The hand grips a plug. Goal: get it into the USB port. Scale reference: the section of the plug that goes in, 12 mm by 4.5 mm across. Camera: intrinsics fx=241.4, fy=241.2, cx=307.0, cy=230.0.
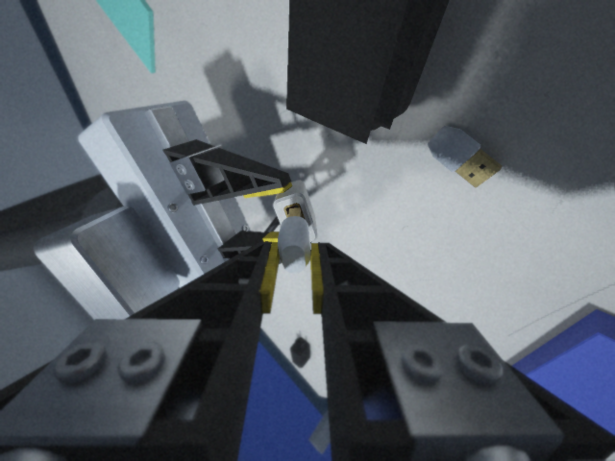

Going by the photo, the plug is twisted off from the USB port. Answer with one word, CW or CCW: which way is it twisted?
CW
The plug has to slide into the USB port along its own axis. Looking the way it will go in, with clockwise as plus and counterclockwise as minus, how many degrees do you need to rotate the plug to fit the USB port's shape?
-12°
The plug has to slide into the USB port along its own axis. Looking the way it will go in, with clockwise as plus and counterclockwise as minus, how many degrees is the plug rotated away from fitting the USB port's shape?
+12°
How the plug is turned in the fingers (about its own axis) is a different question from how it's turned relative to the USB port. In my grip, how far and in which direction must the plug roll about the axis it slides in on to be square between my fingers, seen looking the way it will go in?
7° clockwise
